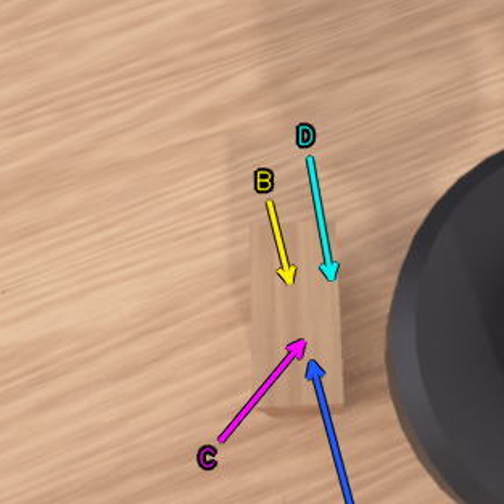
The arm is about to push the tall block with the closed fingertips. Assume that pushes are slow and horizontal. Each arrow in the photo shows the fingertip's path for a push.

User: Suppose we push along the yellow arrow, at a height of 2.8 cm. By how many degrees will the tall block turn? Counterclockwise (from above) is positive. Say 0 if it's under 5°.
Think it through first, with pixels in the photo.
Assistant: The push goes from (269, 202) to (289, 281).
In the photo, it goes mostly down.
The center of mass is at (301, 328).
The push's line passes through the center of mass.
Pushing down, through the center of mass, slides it with almost no turn.
Answer: 0
